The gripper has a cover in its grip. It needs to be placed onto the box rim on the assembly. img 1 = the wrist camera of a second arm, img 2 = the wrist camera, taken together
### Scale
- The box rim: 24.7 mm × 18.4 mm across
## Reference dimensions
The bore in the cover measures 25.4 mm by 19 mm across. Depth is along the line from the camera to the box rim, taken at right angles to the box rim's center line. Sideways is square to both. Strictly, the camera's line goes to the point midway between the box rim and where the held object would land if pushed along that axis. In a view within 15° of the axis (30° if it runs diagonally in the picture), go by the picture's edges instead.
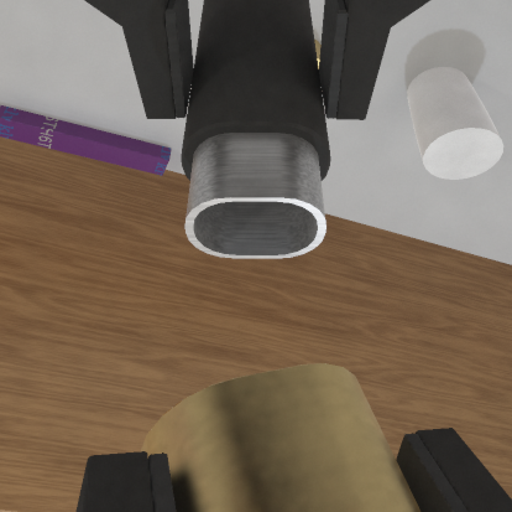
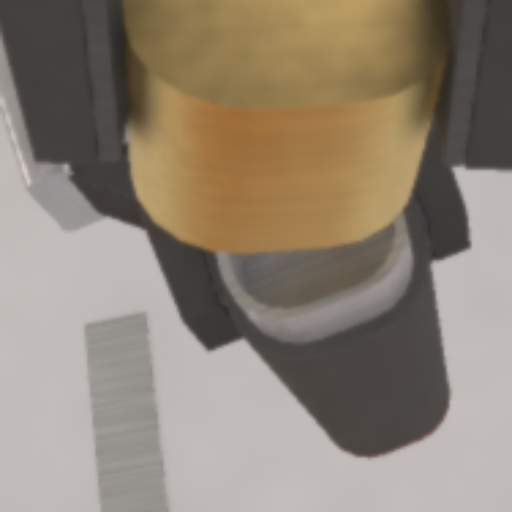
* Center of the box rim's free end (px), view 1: (255, 229)
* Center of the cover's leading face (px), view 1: (254, 428)
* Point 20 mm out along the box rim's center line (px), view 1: (255, 349)
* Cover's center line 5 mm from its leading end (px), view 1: (266, 469)
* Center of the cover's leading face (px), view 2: (273, 155)
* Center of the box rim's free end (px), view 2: (310, 236)
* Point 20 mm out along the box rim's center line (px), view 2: (286, 185)
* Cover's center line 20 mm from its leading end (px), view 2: (287, 25)
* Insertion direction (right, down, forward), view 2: [0.15, 0.41, 0.90]
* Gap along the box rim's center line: 29.9 mm
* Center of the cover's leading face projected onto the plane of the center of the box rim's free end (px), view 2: (310, 237)
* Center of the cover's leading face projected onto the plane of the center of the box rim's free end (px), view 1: (255, 230)

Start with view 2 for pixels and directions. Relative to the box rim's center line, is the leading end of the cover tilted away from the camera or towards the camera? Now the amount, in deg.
Towards, 10°

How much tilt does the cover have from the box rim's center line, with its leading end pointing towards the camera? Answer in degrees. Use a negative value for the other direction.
10

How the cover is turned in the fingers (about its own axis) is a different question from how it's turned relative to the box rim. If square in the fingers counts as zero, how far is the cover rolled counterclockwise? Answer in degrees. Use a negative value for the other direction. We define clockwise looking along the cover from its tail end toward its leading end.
8

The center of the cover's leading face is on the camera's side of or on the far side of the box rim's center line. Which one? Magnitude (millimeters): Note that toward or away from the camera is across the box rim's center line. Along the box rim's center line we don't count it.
Camera's side, 0.1 mm

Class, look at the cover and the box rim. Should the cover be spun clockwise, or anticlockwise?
anticlockwise

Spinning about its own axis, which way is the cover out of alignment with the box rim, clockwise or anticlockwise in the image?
It's out clockwise.
